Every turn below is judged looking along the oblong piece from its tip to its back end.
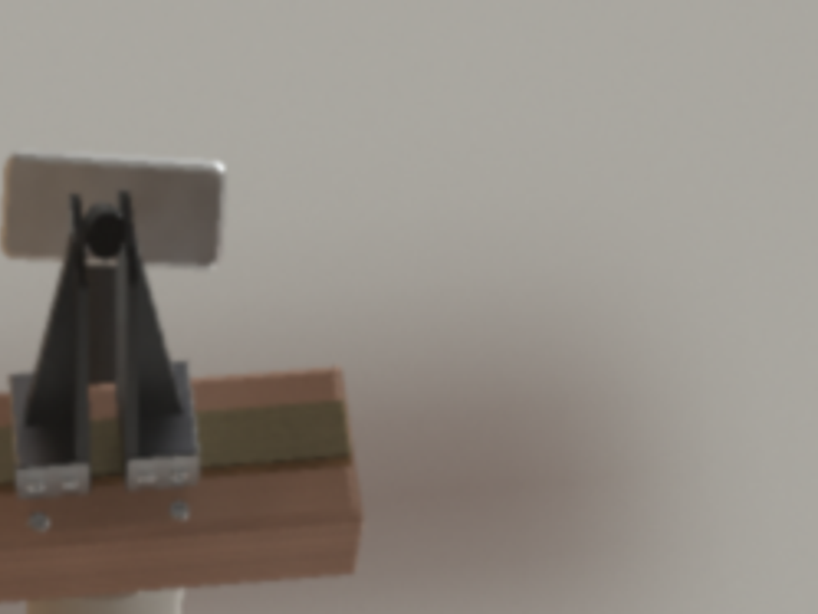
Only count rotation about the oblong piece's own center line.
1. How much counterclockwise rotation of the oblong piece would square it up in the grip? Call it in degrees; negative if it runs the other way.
+17
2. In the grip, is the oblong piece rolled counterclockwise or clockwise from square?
clockwise
